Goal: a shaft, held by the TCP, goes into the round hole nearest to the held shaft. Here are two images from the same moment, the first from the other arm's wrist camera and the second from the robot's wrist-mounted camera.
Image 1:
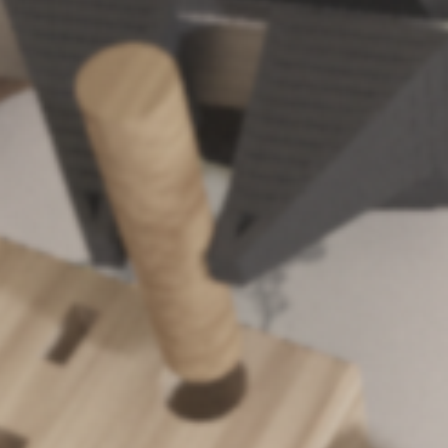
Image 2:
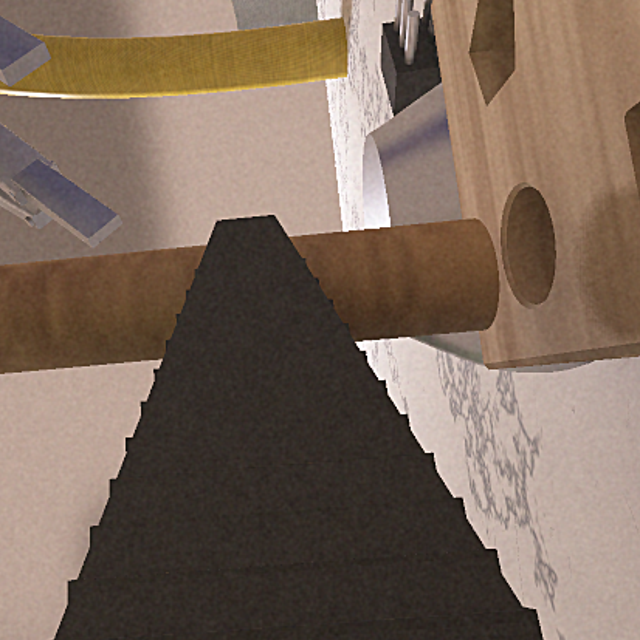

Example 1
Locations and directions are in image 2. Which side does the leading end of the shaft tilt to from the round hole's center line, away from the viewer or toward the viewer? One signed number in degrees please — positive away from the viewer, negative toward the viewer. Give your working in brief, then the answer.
If it were straight, the shaft would be seen about 71° from end-on
It's seen about 71° from end-on
Its back end leans 71 - 71 = 0°
Answer: 0
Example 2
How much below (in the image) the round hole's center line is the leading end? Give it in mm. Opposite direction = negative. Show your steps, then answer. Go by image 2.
Leading end at [477, 274], round hole at [525, 246]
Gap along the axis ≈ 6.8 mm
Pushed straight in, it lands at [532, 269]
Its miss has a component of 23.4 px toward the bottom of the picture
Scale that way ≈ 7.89 px/mm
Offset = 23.4 / 7.89 = 3.0 mm
Answer: 3.0
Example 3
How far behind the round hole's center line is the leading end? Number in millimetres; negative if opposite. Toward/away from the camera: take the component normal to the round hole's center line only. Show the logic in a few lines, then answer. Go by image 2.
Image 2: leading end at [477, 274], round hole at [525, 246]
Image 1: leading end at [201, 346], round hole at [203, 384]
Let g be the gap along the axis, d the offset away from image 2's camera, and s the offset downward in image 2
s ≈ 3.0 mm
In image 2 it looks 5.7 mm out along the axis: 0.92 g + 0.39 d - 0.01 s = 5.7
In image 1 it looks 6.3 mm out along the axis: 0.59 g - 0.64 d + 0.5 s = 6.3
Solving: g = 6.8 mm, d = -1.3 mm
Answer: -1.3
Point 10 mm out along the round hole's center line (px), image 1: [193, 351]
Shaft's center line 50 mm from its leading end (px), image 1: [144, 143]
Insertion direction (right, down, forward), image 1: [0.05, 0.47, 0.88]
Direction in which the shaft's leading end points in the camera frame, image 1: [0.06, 0.47, 0.88]
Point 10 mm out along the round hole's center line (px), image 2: [446, 254]
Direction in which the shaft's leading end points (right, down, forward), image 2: [0.99, -0.09, -0.05]
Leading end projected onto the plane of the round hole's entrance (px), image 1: [208, 369]
